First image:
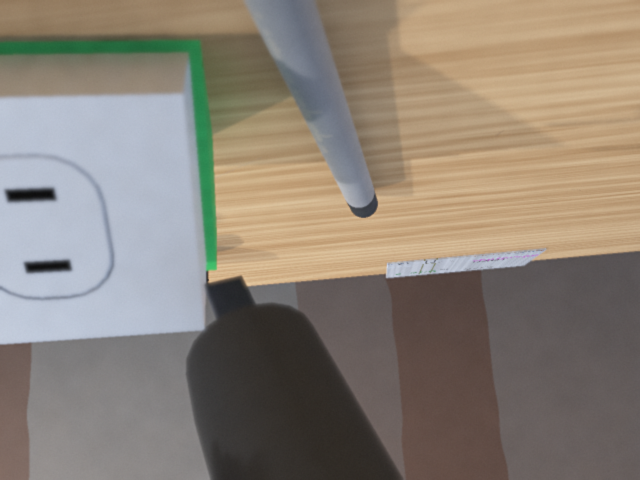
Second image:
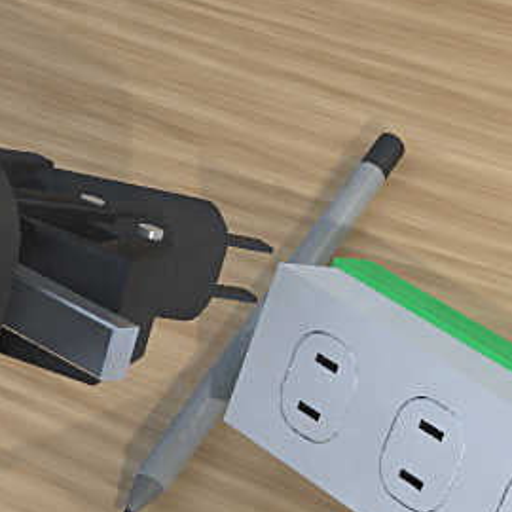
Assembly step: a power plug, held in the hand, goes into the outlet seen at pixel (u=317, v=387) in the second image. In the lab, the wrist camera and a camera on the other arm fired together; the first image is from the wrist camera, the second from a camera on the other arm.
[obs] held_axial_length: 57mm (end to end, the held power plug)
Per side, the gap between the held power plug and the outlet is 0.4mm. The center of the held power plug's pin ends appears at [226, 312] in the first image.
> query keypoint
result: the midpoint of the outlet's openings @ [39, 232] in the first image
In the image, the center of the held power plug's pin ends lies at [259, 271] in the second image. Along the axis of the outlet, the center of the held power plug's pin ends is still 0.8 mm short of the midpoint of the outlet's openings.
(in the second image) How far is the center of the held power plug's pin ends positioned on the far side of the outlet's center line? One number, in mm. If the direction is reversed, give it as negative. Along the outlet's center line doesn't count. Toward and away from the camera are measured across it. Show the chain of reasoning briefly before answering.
The second image: leading end at [259, 271], outlet at [317, 387]
The first image: leading end at [226, 312], outlet at [39, 232]
Let g be the gap along the axis, d the offset away from the second image's camera, and s the offset downward in the second image
s ≈ -27.1 mm
In the second image it looks 12.5 mm out along the axis: 0.65 g + 0.76 d + 0.05 s = 12.5
In the first image it looks 1.1 mm out along the axis: 0.55 g - 0.69 d - 0.47 s = 1.1
Solving: g = 0.8 mm, d = 17.5 mm
So: 17.5
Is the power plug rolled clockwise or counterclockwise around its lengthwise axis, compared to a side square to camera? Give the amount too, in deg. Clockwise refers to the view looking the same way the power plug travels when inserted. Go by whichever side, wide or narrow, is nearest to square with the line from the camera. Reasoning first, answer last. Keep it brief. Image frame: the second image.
Across its leading end, its midline runs from [250, 298] to [268, 243]
Square to the camera, that would run from [255, 300] to [263, 242]
So it's rolled about 15° clockwise
So: Clockwise, 15°
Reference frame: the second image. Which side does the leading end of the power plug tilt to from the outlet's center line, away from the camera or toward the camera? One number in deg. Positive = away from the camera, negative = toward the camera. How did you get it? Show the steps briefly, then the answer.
If it were straight, the power plug would be seen about 43° from end-on
It's seen about 55° from end-on
Its tail end leans 55 - 43 = 12° away from the camera, so its leading end points toward the camera
So: -12
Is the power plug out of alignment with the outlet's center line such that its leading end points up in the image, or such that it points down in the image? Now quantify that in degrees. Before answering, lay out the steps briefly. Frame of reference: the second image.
Leading end at [259, 271]
20 mm back along its center line: [186, 259]
If it were straight, that would be at [197, 266]
The difference has a component of 7.9 px up in the image
At about 4.43 px/mm, that's 7.9 / 4.43 = 1.8 mm
Its tail end leans asin(1.8 / 20) = 5° that way, so its leading end points down in the image
So: Down, 5°
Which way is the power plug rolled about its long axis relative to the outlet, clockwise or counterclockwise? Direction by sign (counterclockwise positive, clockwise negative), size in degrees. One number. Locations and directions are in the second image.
3
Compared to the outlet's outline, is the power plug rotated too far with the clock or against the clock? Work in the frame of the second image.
against
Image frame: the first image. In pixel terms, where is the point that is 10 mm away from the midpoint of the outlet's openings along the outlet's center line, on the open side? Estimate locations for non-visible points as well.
[22, 268]
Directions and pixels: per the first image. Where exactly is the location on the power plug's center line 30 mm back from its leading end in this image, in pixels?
[281, 442]
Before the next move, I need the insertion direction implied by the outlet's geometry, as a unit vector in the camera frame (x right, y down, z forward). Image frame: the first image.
[-0.14, -0.52, 0.84]
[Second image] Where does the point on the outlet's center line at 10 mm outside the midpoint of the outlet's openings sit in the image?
[288, 388]
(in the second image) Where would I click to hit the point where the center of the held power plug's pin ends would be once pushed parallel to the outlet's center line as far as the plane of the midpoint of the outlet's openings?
[261, 271]
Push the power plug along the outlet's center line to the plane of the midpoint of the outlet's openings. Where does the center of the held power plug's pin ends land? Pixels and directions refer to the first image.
[226, 309]
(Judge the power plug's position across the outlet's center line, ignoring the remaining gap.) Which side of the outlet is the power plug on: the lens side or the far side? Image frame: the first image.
the far side
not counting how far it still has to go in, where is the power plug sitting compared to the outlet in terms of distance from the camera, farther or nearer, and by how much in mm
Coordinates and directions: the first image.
farther, 9.3 mm
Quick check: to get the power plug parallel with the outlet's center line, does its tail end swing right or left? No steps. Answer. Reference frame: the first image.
Left
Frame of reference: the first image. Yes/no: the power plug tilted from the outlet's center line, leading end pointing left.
Yes
